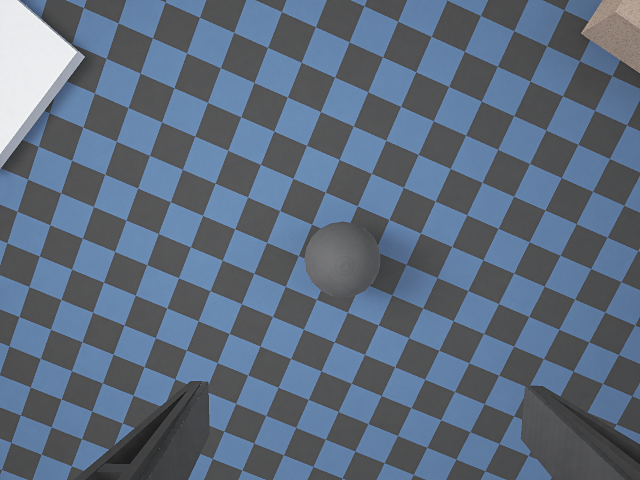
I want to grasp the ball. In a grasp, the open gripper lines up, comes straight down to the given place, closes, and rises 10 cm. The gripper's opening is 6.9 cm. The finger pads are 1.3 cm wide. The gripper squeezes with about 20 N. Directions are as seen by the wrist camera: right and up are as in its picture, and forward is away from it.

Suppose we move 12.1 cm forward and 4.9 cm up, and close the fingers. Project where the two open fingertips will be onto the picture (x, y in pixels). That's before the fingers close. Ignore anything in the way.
(274, 219) and (400, 220)

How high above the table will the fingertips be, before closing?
2.5 cm

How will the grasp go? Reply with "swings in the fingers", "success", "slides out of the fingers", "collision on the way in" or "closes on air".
slides out of the fingers

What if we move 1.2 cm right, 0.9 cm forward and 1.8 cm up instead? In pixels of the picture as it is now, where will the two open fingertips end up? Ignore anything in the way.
(268, 318) and (550, 321)

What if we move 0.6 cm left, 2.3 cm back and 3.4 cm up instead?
(130, 259) and (567, 265)
